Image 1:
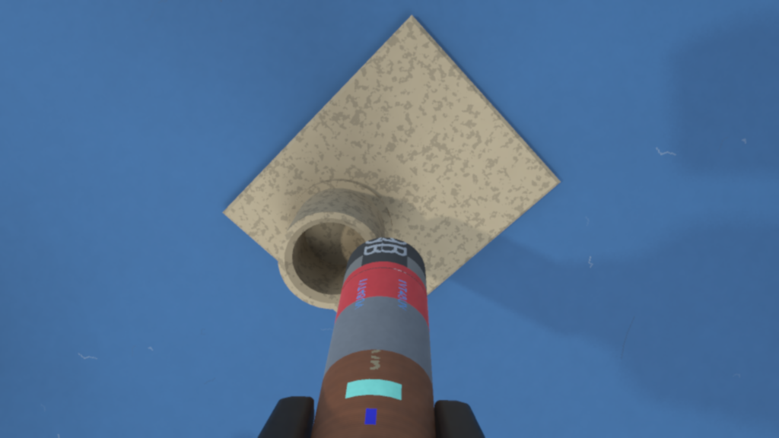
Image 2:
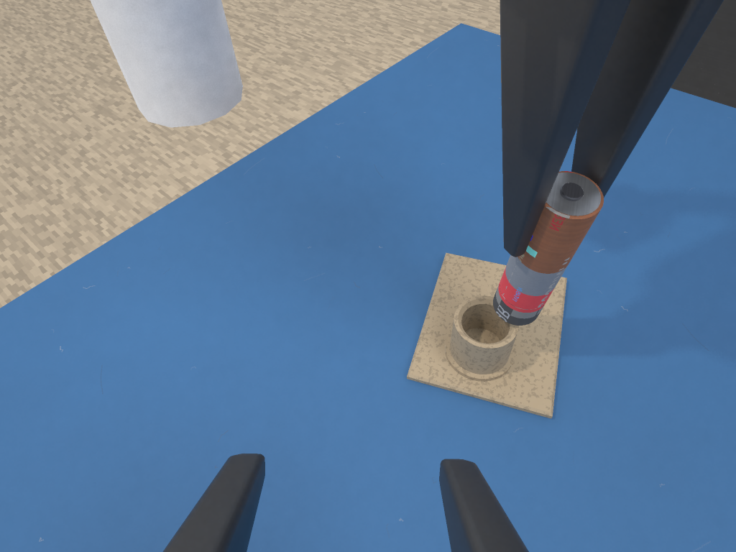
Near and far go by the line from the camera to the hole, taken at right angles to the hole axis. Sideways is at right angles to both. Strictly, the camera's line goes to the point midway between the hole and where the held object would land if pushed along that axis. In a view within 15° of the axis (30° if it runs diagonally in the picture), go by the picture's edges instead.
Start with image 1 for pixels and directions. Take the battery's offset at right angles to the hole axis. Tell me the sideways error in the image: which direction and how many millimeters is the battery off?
Right, 13.1 mm
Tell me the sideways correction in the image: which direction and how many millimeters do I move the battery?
Left, 13.1 mm
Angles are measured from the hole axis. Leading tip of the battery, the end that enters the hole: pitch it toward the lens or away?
Away
